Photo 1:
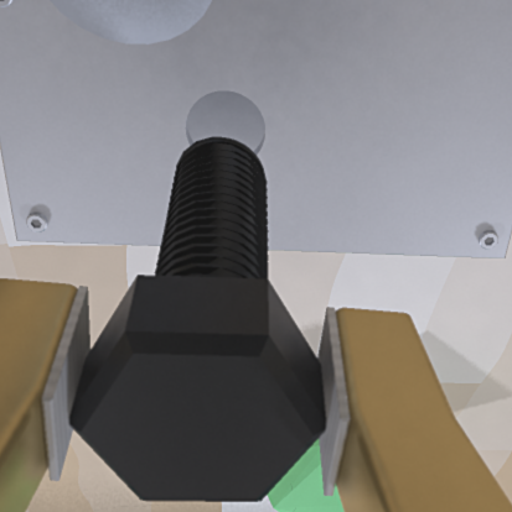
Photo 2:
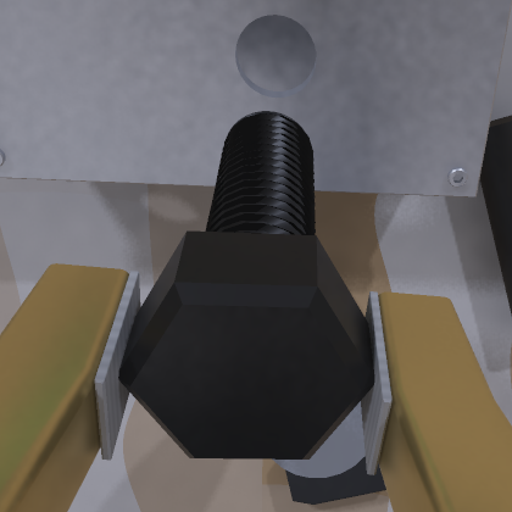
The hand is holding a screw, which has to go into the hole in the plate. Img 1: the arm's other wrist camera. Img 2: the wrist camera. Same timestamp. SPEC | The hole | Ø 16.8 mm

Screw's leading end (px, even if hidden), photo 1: (220, 178)
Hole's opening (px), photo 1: (225, 130)
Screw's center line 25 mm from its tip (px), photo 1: (214, 253)
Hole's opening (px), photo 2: (276, 57)
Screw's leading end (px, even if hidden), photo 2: (268, 153)
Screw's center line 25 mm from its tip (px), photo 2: (262, 220)
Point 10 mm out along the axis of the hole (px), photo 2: (274, 73)
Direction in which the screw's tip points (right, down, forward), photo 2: [-0.05, -0.61, 0.79]
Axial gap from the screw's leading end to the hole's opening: 35.6 mm
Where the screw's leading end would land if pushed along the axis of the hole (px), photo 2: (274, 83)
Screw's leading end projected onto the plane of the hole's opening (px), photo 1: (227, 105)
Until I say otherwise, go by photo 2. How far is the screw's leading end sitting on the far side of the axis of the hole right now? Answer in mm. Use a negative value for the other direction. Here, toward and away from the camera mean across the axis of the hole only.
+5.4
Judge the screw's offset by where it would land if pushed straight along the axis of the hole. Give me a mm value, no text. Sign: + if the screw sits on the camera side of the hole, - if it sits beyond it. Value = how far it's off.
-5.4
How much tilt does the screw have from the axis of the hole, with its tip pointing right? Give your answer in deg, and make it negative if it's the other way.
0
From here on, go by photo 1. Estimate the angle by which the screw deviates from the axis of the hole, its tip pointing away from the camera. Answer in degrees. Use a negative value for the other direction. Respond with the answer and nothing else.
0
